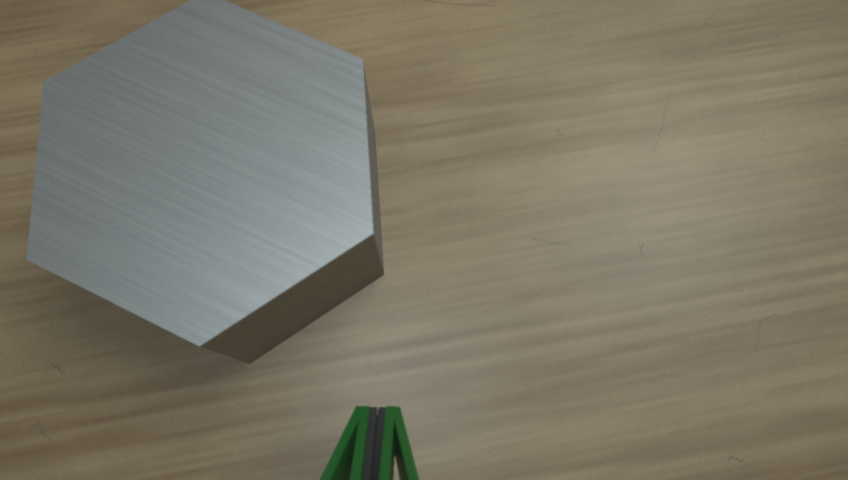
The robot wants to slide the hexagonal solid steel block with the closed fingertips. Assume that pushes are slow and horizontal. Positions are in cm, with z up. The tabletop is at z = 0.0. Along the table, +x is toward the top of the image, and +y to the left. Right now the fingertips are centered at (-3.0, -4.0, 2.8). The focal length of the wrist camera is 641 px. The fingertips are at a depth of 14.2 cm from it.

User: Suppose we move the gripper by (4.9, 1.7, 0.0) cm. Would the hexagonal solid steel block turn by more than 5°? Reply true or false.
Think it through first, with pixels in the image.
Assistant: The push goes from (378, 422) to (313, 213).
In the image, it goes mostly up.
The center of mass is at (228, 186). Projected to the push's height, it's at (219, 175).
The push's line passes right of the center of mass.
Pushing up, right of the center of mass, turns it counterclockwise.
Answer: true
